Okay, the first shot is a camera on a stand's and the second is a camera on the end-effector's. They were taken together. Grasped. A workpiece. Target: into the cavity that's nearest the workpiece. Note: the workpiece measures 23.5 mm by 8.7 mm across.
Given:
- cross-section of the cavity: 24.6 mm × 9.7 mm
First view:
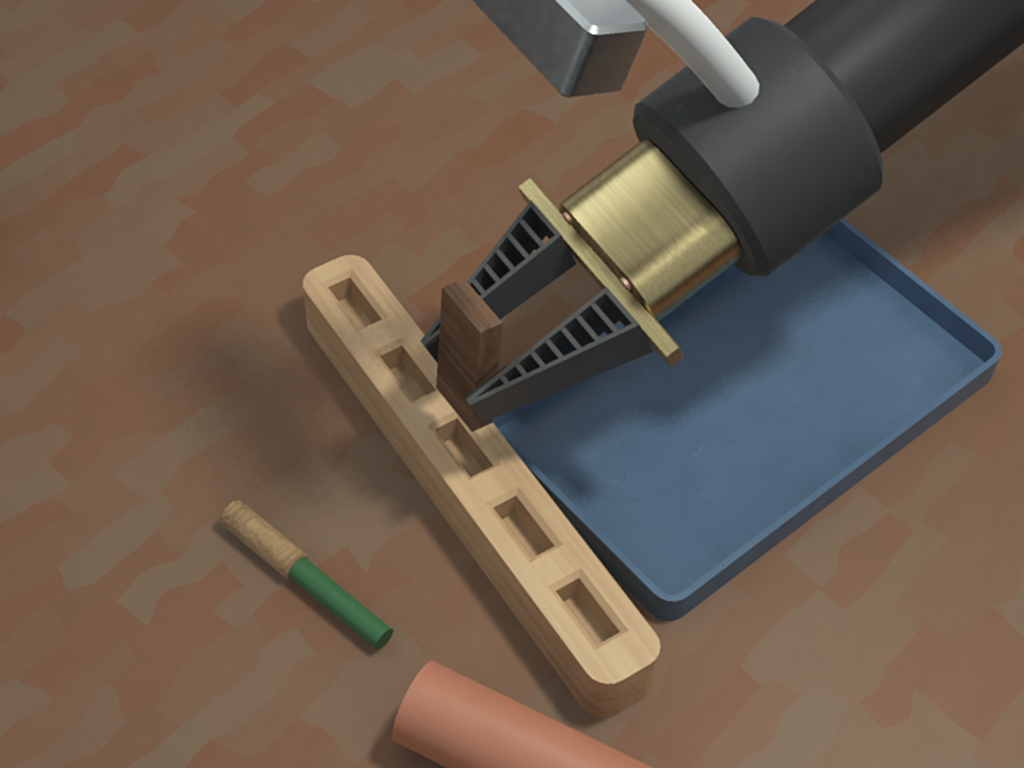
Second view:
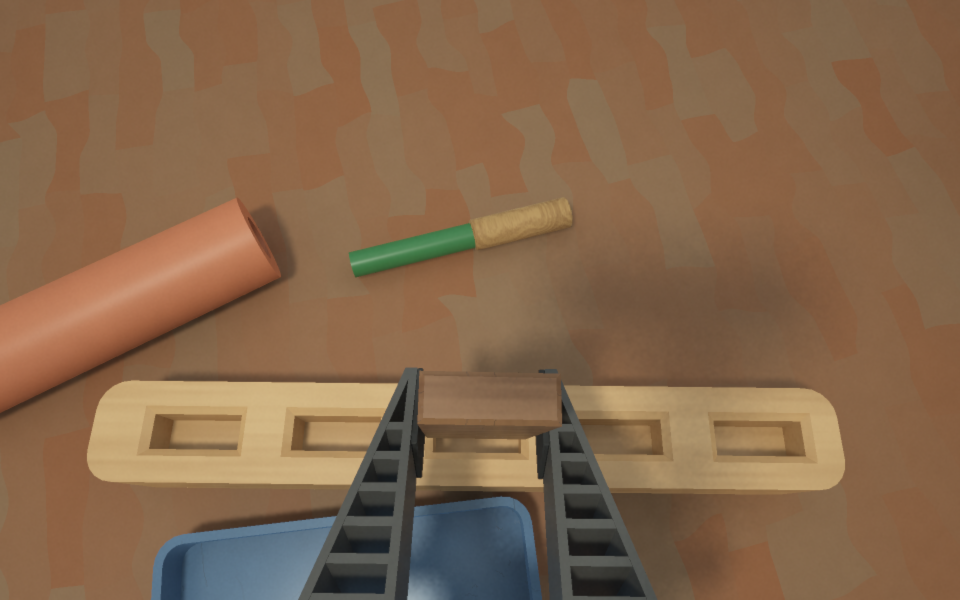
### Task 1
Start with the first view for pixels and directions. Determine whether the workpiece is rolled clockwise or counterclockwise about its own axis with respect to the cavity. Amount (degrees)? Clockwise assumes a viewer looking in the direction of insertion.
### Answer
0°

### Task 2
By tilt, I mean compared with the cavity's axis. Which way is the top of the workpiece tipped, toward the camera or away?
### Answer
away

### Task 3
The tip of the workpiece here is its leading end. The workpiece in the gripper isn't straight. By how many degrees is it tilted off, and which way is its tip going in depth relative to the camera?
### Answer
5°, tip toward the camera

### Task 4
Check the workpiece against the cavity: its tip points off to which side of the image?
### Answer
Left

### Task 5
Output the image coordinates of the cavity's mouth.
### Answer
[463, 444]

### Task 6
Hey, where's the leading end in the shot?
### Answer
[464, 406]

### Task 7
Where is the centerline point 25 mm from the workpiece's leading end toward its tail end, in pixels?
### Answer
[468, 358]

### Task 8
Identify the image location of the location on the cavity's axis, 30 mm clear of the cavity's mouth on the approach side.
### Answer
[464, 394]

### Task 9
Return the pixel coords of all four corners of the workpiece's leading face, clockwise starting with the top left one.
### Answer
[439, 390], [456, 382], [489, 423], [472, 431]

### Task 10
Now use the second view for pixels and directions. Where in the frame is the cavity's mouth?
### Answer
[477, 434]

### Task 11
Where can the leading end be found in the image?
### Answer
[476, 420]

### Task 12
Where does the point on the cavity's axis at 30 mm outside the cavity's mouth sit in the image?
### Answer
[476, 415]

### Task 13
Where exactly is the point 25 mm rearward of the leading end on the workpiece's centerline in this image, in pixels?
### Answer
[481, 411]

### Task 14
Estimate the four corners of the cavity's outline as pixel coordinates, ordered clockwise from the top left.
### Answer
[433, 415], [521, 416], [521, 452], [432, 451]

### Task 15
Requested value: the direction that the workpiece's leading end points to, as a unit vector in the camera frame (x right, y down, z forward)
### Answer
[-0.05, 0.26, 0.96]

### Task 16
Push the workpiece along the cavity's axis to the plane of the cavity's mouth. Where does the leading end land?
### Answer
[476, 433]

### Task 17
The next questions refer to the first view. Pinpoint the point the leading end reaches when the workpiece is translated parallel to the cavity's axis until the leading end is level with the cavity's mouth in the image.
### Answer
[463, 444]

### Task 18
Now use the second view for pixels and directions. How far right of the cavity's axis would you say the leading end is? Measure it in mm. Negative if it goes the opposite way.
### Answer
-0.1
